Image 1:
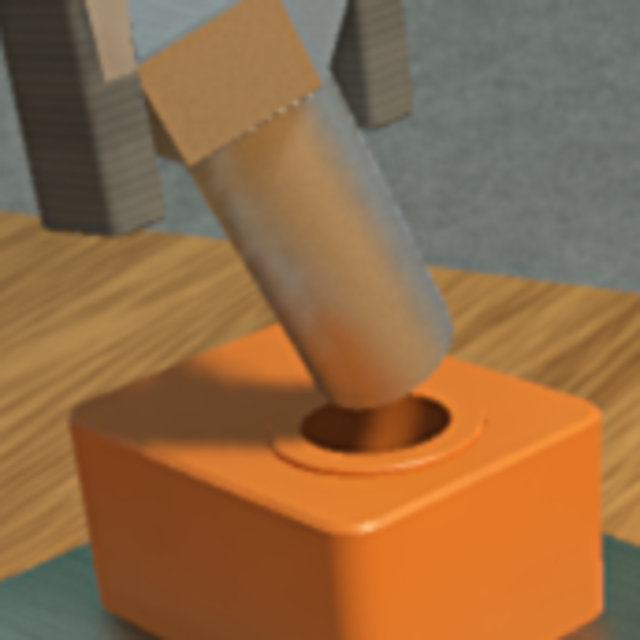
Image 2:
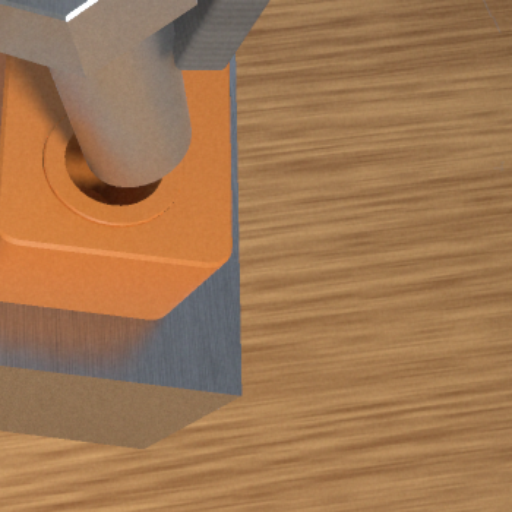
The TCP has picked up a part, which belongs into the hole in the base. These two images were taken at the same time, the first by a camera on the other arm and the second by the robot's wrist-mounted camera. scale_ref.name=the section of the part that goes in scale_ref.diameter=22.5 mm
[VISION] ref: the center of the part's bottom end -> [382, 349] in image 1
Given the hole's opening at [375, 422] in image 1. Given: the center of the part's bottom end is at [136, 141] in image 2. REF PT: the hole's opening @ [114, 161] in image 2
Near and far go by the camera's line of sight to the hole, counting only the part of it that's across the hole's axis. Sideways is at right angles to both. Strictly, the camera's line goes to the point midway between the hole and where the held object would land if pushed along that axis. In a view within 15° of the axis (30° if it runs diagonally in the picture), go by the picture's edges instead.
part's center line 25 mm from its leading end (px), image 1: [314, 223]
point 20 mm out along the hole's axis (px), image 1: [365, 292]
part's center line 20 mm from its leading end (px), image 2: [122, 90]
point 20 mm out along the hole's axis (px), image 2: [147, 110]
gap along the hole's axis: 12 mm
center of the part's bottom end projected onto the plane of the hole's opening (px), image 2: [117, 169]
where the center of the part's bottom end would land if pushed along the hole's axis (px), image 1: [388, 423]
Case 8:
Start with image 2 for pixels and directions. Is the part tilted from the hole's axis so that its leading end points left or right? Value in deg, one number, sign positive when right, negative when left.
+23.8
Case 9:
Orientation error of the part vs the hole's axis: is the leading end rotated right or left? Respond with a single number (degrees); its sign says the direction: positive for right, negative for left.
+23.8
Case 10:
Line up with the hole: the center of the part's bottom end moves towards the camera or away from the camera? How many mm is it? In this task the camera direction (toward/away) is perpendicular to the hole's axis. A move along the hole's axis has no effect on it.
1 mm away
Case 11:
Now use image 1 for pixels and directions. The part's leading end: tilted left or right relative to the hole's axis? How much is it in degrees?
19.2° right
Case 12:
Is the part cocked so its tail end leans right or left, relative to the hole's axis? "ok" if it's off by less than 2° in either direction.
left
